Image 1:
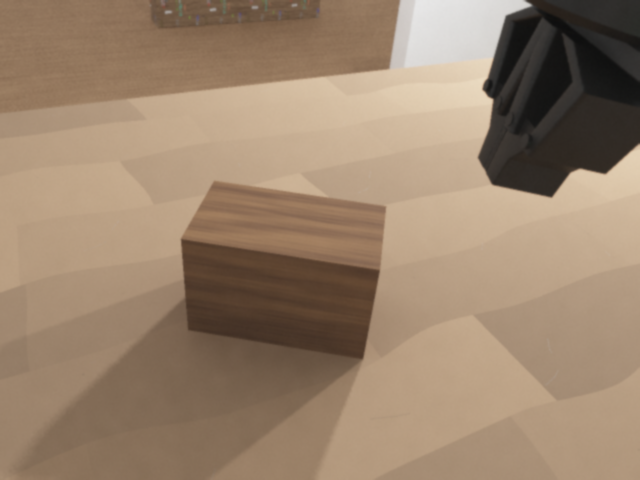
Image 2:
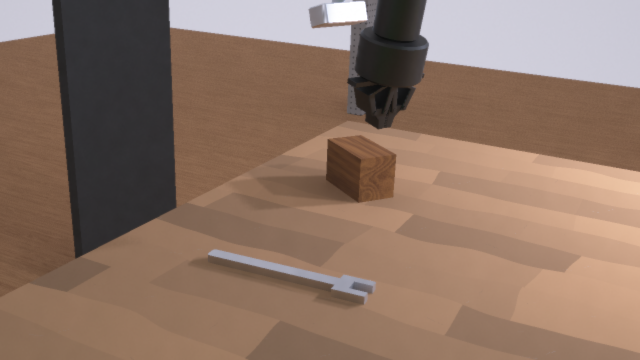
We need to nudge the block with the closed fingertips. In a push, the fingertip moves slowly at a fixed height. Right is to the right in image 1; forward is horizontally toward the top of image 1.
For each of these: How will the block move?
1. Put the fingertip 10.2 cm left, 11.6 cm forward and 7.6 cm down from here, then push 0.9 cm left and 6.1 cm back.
It slides, and turns counterclockwise by about 40° (seen from above).
